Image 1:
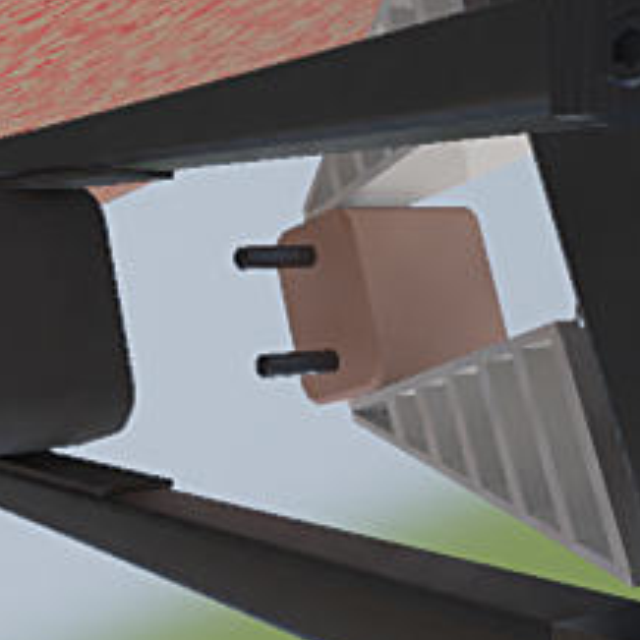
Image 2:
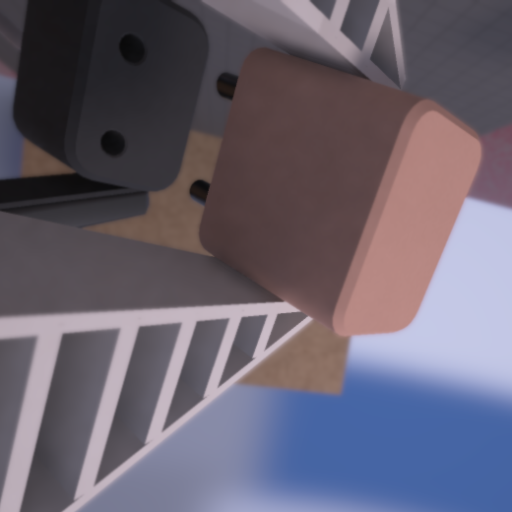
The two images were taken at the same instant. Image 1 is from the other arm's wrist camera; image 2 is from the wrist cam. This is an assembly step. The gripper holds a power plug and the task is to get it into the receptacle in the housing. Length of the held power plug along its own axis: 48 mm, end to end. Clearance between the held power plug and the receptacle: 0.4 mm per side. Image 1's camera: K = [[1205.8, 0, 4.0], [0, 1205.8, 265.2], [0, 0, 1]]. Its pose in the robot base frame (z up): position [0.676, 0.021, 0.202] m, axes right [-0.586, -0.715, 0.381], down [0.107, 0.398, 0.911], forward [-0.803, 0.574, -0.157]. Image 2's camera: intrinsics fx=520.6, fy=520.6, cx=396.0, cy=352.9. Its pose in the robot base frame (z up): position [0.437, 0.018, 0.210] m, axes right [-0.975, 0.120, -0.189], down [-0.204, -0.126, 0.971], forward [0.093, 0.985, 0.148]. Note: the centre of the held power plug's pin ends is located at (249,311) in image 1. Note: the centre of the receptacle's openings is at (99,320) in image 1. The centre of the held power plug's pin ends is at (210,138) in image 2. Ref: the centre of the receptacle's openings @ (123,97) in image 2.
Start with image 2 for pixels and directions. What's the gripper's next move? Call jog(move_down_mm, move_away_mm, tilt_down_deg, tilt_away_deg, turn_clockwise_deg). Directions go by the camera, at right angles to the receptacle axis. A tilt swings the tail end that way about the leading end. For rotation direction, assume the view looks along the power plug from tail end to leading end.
jog(0.1, -0.1, 0, 0, 0)
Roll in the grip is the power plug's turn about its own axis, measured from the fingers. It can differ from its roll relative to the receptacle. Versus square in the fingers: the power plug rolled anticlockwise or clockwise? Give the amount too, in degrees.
2.2 degrees anticlockwise
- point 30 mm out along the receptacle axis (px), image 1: (251,312)
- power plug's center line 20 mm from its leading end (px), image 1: (340,306)
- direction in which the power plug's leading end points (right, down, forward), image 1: [-0.90, 0.03, -0.44]
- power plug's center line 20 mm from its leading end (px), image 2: (284,173)
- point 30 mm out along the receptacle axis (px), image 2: (211,139)
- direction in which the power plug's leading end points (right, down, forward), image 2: [-0.77, -0.47, 0.44]
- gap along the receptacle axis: 29.8 mm
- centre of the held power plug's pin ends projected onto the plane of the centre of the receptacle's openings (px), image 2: (123,97)
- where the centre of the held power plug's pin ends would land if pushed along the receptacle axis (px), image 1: (98,320)
